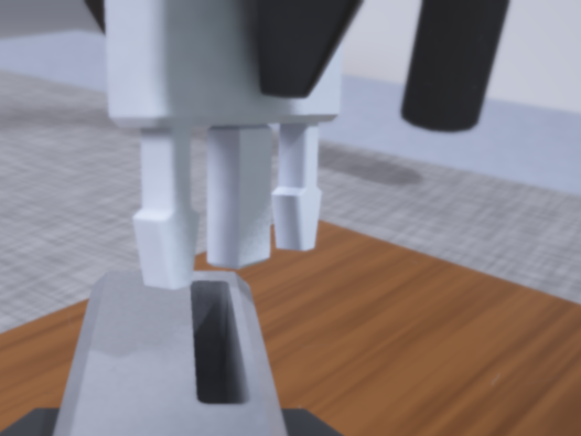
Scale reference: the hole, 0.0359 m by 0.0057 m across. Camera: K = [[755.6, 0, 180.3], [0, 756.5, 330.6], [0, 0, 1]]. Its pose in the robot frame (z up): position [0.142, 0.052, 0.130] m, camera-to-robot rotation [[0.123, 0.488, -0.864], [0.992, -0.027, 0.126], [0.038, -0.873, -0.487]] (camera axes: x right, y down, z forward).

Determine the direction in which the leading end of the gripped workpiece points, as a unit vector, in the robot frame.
[0.23, 0.02, -0.97]
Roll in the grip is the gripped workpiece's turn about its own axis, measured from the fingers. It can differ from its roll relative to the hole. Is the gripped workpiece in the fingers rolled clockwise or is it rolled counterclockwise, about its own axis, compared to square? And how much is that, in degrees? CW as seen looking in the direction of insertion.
13.0° clockwise
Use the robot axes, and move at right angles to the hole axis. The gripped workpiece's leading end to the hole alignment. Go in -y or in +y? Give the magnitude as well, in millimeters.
2.6 mm -y
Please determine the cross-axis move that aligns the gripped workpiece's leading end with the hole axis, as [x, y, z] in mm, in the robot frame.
[0.0, -2.6, -0.1]
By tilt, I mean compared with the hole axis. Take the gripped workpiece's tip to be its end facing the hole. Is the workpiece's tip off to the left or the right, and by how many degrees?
The right, 1.8°
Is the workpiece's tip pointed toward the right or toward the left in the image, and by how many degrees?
Toward the right, 1.8°
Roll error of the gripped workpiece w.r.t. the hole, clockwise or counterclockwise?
clockwise
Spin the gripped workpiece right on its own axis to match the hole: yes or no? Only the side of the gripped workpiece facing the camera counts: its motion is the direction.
yes
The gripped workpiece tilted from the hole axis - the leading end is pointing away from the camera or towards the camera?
towards
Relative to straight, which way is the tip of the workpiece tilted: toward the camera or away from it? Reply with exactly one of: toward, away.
toward
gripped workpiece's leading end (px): (239, 263)
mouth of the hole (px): (215, 331)
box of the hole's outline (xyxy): [189, 280, 251, 404]
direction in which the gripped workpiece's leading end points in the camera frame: [0.01, 0.96, 0.27]
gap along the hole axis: 9.0 mm
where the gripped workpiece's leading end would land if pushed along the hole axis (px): (236, 331)
